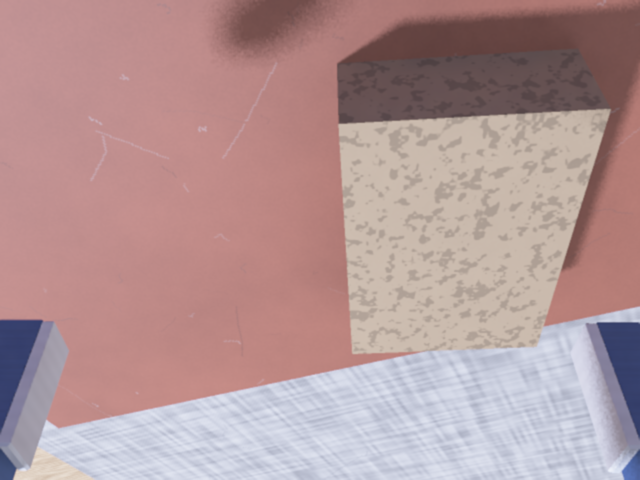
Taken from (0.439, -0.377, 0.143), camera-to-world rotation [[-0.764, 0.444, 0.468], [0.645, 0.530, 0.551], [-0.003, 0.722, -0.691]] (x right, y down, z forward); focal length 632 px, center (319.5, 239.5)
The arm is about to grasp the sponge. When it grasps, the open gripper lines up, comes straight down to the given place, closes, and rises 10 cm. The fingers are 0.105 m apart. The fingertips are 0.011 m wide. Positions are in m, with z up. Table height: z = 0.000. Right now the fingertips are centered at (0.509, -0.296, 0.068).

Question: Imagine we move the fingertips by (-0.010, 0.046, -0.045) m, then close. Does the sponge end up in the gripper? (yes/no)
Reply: yes

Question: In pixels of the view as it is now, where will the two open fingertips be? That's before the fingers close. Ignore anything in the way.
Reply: (267, 263) and (634, 265)

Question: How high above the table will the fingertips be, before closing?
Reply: 0.022 m
